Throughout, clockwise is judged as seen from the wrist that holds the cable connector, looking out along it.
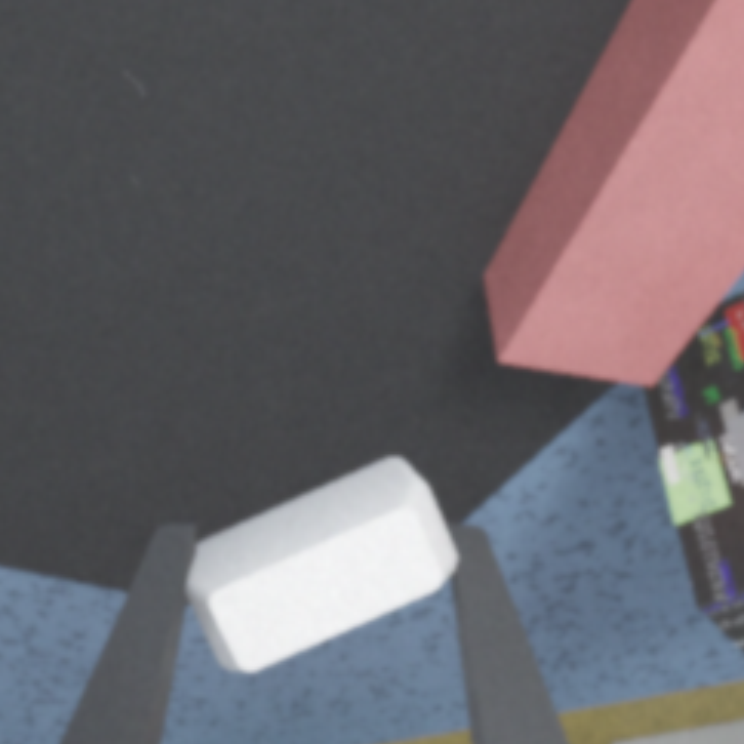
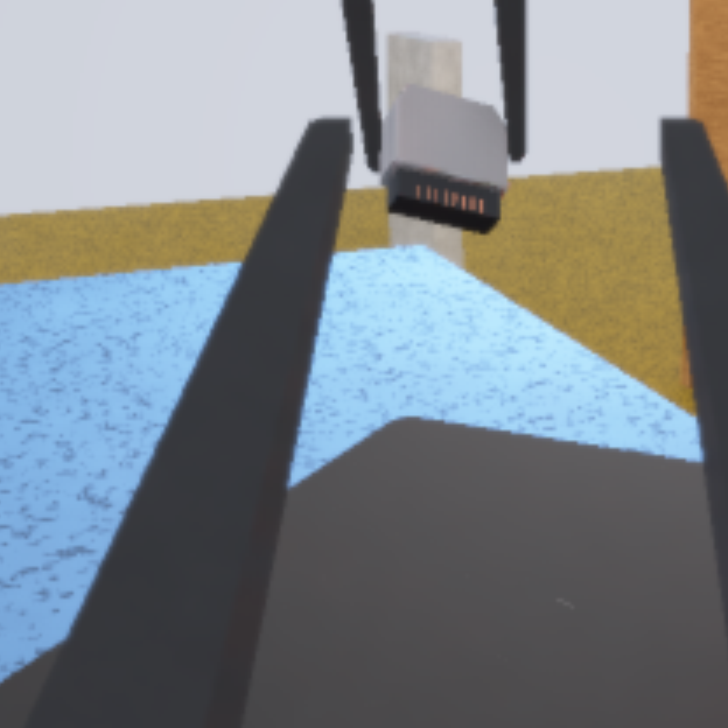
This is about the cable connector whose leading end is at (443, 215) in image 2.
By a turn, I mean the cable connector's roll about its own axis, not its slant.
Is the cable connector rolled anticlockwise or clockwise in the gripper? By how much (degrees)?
anticlockwise, 24°
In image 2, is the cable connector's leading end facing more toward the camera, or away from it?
toward
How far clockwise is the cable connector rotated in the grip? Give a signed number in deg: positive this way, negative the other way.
-24
